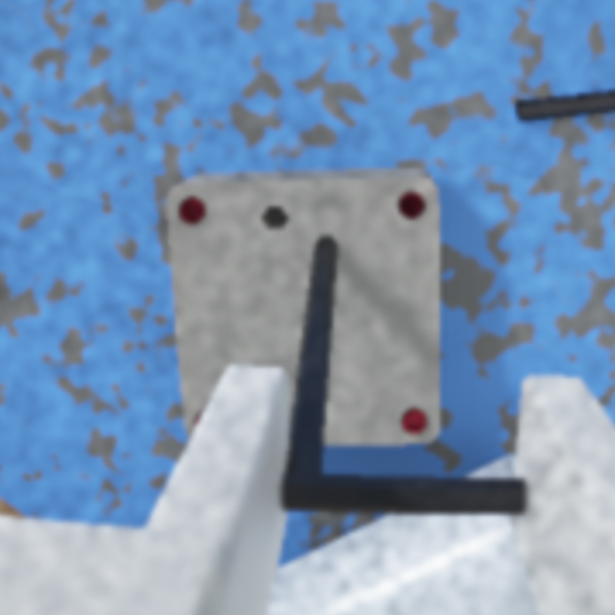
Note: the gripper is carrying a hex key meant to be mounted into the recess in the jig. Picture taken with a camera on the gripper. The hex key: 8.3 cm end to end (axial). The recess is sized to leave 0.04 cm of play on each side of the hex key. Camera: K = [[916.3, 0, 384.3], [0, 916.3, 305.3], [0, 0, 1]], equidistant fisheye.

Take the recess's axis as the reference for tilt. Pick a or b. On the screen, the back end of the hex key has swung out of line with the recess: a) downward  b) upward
a

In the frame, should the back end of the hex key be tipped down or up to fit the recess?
up

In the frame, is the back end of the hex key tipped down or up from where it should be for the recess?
down

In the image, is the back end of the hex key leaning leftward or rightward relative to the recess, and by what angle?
Rightward, 2°

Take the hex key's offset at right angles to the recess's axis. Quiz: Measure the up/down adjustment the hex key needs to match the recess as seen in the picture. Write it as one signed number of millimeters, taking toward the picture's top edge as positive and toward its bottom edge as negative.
+5 mm

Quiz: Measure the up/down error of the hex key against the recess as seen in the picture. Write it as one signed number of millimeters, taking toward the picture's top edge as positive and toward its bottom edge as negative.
-5 mm

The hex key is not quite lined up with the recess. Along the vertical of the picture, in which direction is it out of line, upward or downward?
Downward

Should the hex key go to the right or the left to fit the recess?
It should go to the left.

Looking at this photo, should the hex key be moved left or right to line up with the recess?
It should be moved left.
